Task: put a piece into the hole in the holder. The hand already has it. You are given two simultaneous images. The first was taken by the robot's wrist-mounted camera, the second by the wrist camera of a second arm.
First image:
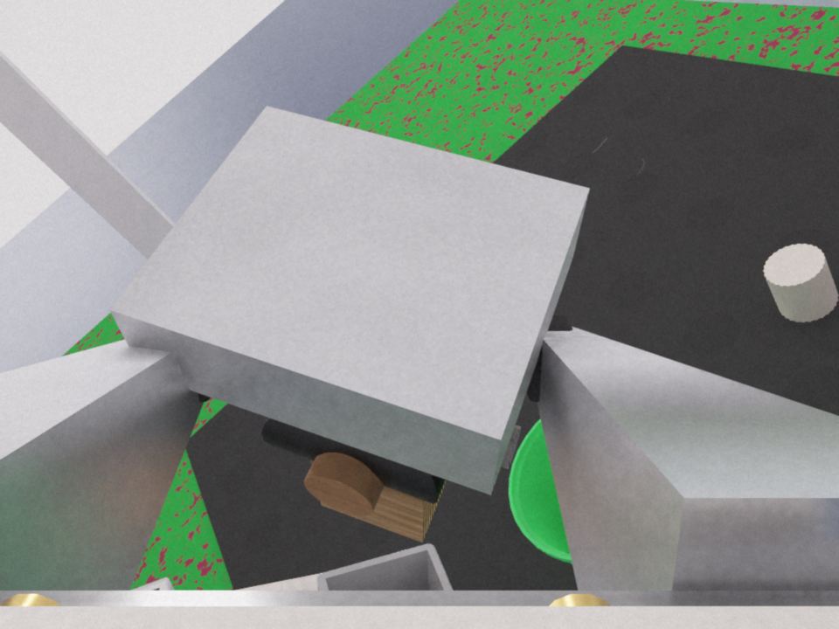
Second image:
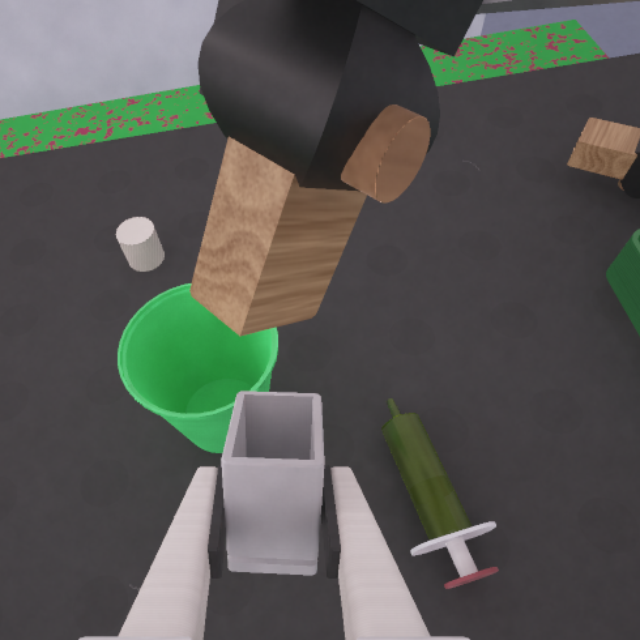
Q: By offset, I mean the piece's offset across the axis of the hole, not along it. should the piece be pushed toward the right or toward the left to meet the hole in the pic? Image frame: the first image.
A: toward the left
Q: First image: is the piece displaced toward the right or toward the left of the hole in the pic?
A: toward the right
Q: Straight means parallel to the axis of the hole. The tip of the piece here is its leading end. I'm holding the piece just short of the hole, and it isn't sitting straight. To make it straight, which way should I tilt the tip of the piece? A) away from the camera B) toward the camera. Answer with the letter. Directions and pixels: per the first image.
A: B
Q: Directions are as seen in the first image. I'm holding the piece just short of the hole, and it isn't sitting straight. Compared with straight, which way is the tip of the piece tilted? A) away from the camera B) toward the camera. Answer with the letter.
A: A
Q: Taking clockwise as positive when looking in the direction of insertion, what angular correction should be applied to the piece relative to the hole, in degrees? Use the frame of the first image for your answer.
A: -39°
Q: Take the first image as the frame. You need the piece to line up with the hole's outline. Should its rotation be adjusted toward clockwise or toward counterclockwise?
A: It should be adjusted toward counterclockwise.
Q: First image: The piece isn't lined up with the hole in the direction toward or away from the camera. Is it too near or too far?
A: Too far
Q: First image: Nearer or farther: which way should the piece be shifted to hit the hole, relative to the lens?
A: Nearer
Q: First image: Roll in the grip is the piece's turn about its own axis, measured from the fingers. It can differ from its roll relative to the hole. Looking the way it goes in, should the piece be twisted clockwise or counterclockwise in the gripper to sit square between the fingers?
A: It should be twisted counterclockwise in the gripper.
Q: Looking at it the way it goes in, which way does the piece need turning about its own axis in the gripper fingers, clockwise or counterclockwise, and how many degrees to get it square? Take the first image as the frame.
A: 21° counterclockwise
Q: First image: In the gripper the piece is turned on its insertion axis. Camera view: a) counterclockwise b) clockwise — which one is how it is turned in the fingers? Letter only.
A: b
